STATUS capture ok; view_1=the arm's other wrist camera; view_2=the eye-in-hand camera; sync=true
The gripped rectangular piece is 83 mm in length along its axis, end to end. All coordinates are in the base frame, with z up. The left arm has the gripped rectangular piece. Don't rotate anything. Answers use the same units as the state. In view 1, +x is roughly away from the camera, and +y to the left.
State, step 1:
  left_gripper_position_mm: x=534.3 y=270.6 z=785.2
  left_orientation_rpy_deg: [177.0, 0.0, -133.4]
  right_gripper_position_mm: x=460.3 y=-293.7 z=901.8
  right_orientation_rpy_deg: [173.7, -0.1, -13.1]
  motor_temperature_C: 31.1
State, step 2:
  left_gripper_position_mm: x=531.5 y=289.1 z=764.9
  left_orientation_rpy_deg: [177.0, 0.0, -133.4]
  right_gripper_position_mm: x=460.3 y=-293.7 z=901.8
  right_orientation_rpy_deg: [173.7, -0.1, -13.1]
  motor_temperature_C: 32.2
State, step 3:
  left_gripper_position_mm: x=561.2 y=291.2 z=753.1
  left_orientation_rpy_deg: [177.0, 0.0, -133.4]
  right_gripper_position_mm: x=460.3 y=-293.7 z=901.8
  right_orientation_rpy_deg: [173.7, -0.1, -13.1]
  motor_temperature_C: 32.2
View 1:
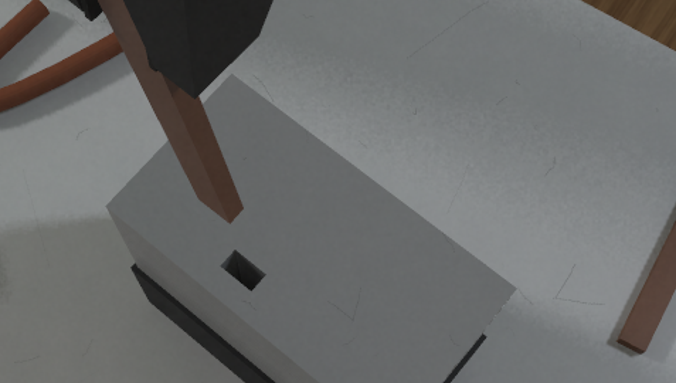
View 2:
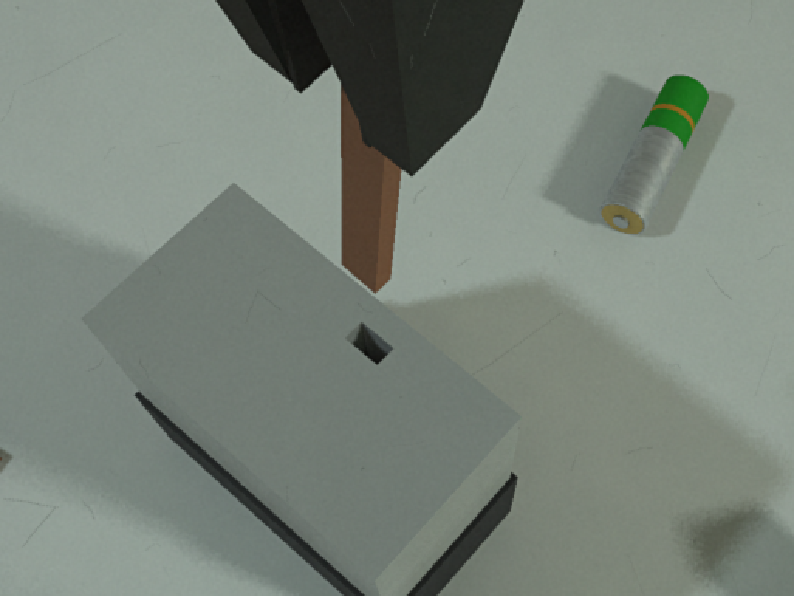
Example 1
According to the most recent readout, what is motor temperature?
32.2 C
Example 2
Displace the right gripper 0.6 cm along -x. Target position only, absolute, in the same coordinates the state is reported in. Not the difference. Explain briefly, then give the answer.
Now at x=460.3 y=-293.7 z=901.8
Move by x=-6.0 y=0.0 z=0.0
x: 460.3 - 6.0 = 454.3
y: -293.7 + 0.0 = -293.7
z: 901.8 + 0.0 = 901.8
Final answer: x=454.3 y=-293.7 z=901.8
